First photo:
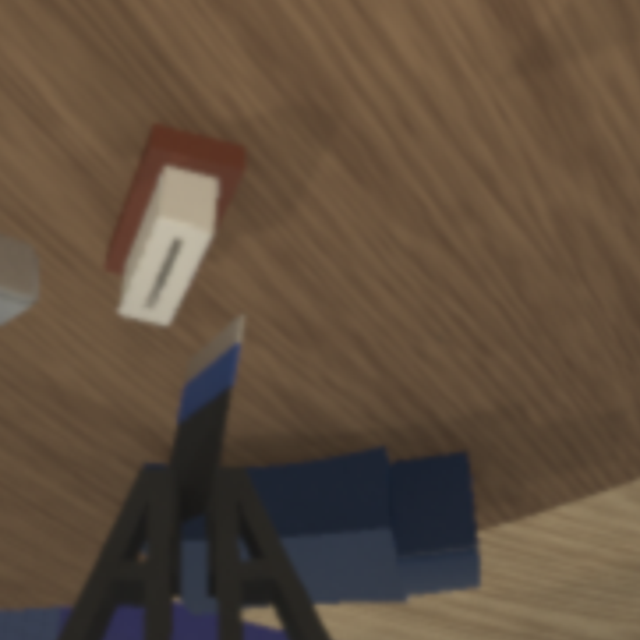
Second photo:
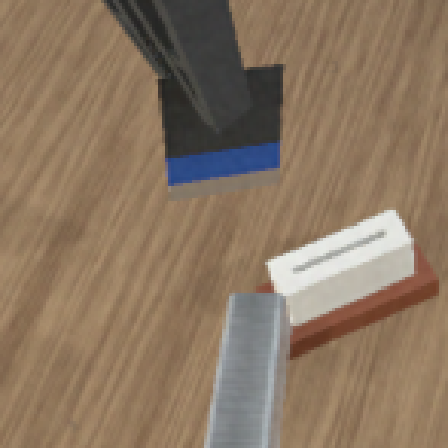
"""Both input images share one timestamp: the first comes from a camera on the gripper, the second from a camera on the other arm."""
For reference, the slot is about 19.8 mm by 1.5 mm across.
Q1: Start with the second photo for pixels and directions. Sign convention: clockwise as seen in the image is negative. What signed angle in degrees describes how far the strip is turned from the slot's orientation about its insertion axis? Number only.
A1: -6

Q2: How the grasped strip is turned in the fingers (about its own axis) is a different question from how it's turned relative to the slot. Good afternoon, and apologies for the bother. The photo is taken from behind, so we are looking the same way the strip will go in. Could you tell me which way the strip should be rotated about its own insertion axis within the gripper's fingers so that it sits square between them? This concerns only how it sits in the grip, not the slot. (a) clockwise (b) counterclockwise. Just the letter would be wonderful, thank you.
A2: b

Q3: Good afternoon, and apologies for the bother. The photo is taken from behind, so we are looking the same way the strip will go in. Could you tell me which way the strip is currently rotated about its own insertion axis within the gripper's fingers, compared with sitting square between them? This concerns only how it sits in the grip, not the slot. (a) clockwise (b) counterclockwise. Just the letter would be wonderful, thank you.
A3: a

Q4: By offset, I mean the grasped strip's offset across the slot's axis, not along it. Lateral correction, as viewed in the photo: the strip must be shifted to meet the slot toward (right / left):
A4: Right

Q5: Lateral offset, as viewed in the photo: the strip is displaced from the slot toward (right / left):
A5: Left

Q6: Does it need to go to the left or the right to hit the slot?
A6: right

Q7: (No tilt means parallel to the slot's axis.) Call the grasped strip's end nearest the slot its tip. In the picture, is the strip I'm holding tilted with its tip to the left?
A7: Yes

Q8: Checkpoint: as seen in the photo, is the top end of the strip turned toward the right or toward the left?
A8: right

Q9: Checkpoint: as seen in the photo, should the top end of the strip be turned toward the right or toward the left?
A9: left
